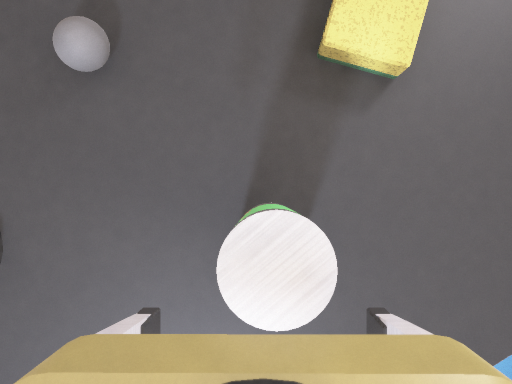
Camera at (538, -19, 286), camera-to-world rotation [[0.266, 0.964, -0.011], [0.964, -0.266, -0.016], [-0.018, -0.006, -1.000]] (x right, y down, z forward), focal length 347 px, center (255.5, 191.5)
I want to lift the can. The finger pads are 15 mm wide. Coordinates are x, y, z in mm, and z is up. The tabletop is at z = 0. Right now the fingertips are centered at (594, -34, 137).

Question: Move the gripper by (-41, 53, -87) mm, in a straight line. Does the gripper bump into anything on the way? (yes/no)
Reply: yes

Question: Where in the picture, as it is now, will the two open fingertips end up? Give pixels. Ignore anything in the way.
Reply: (256, 200) and (386, 200)

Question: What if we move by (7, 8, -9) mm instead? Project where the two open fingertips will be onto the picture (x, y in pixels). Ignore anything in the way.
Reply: (187, 329) and (381, 330)

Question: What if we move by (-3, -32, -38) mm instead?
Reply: (123, 310) and (285, 310)

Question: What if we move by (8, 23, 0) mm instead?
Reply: (216, 331) and (422, 331)

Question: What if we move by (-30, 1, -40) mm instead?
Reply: (170, 245) and (331, 245)

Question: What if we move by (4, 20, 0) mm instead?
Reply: (207, 323) and (414, 324)

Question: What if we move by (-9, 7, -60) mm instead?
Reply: (197, 271) and (343, 271)

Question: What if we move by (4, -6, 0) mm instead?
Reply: (149, 341) and (354, 341)

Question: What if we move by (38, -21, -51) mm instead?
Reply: (169, 366) and (322, 367)
